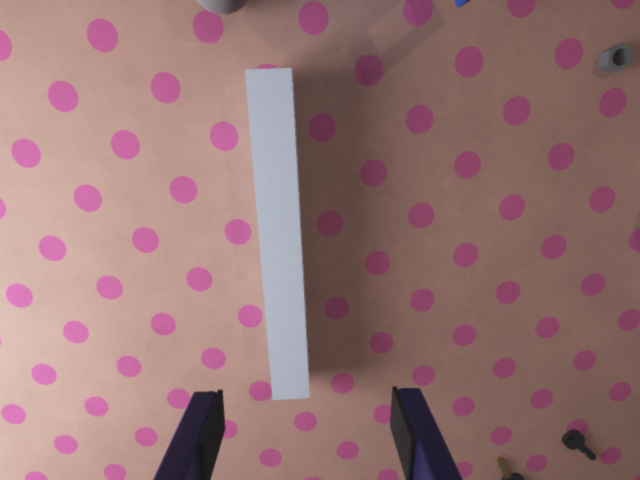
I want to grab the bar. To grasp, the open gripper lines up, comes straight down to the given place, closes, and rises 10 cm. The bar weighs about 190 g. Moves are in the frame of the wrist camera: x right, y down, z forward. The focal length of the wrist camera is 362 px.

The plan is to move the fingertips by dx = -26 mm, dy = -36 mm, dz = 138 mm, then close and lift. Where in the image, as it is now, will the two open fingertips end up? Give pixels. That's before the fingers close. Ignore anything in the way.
(238, 271) and (318, 271)

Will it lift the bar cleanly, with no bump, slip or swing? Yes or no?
Yes
